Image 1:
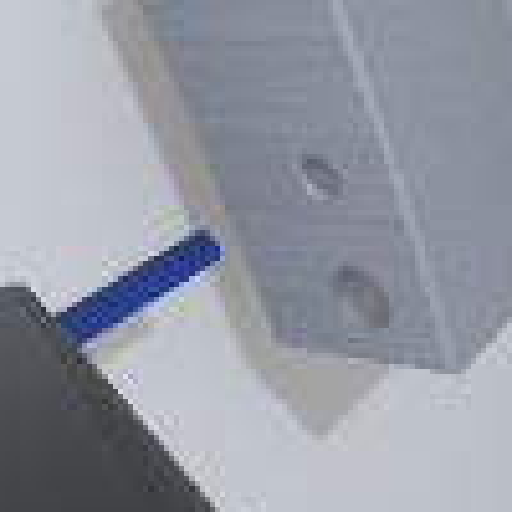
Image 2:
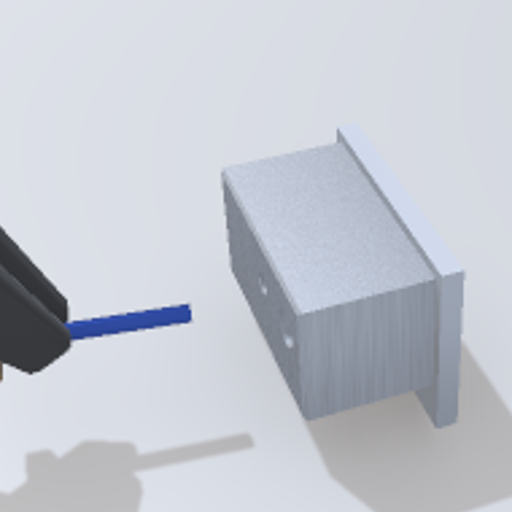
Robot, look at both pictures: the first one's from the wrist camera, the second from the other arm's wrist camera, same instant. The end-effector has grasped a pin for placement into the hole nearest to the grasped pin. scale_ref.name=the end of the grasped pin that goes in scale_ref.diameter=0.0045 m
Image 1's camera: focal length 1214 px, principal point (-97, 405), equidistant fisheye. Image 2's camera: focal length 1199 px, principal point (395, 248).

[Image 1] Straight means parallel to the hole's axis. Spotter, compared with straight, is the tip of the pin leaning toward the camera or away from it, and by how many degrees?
Away from the camera, 4°
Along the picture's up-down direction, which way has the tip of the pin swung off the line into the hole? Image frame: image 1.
Downward
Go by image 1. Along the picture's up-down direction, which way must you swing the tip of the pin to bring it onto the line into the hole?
Upward
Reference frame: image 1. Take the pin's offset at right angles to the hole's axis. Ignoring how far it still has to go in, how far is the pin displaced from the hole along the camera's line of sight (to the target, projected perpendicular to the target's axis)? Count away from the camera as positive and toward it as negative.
+3 mm
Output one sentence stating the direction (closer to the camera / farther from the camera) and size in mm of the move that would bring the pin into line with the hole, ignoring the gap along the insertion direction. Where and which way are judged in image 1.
Move it 3 mm closer to the camera.
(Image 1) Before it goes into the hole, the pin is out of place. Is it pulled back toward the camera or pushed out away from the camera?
Pushed out
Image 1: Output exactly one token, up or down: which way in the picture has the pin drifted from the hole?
up
